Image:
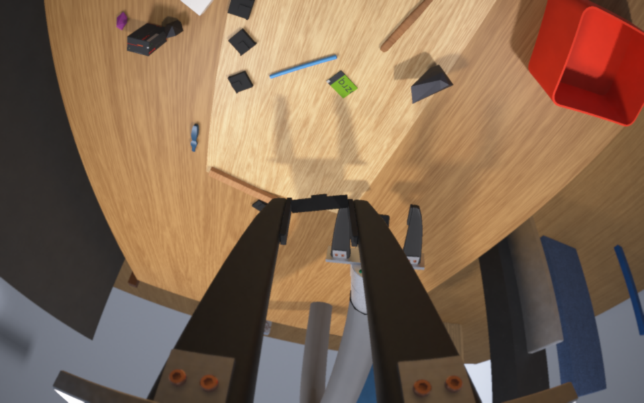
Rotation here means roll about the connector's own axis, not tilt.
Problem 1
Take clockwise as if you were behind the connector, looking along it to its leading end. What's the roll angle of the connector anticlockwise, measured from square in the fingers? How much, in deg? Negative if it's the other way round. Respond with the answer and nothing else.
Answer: 7
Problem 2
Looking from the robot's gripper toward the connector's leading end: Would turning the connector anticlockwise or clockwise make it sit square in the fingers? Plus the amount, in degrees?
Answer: 7° clockwise
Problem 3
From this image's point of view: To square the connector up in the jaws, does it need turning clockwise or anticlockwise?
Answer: Clockwise
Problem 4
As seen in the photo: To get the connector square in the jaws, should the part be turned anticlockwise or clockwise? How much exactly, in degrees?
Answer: 7° clockwise
